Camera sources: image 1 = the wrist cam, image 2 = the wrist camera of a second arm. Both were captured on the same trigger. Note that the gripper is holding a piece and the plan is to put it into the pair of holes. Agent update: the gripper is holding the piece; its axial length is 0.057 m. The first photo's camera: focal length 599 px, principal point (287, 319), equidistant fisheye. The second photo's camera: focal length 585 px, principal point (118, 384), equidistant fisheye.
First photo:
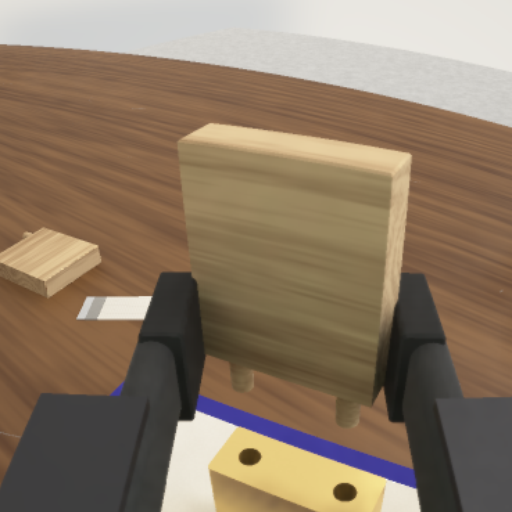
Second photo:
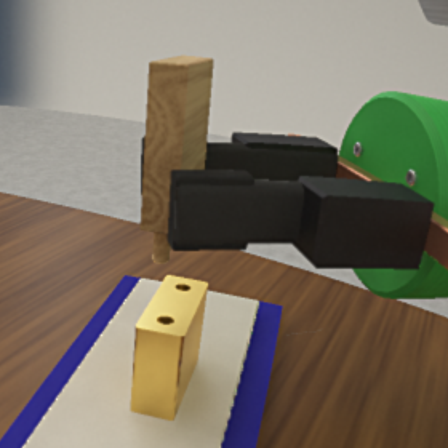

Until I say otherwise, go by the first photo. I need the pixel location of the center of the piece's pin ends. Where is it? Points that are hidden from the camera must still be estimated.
(293, 404)
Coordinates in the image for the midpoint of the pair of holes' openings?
(296, 474)
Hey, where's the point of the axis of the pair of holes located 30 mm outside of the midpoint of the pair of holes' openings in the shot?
(295, 379)
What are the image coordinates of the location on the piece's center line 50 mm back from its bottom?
(290, 183)
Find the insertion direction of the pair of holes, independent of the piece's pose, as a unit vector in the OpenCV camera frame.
[0.01, 0.80, 0.60]
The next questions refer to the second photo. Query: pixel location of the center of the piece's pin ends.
(170, 246)
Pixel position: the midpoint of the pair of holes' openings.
(174, 302)
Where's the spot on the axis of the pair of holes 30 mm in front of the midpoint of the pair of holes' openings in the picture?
(183, 215)
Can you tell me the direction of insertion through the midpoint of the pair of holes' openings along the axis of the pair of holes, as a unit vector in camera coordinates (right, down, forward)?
[-0.04, 0.81, 0.59]
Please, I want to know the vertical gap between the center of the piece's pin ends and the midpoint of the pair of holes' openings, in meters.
0.0201 m
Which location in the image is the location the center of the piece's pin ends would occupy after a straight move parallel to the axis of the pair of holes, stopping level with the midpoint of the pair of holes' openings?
(165, 303)
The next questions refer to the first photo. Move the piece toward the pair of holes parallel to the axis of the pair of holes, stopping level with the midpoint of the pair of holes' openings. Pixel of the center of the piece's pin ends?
(293, 463)
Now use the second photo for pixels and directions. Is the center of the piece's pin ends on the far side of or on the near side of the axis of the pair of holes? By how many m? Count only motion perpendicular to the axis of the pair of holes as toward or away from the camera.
near side, 0.0013 m
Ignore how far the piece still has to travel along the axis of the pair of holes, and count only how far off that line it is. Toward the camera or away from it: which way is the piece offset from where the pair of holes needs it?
Toward
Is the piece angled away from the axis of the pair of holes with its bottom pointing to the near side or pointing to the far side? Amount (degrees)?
0 degrees
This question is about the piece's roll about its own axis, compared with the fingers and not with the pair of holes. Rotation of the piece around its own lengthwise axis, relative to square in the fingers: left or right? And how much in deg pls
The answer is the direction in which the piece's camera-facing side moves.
left, 26 degrees
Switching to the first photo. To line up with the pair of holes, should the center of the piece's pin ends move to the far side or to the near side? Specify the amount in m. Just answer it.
near side, 0.0032 m
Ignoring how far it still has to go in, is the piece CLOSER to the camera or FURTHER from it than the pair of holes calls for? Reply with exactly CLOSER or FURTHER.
FURTHER
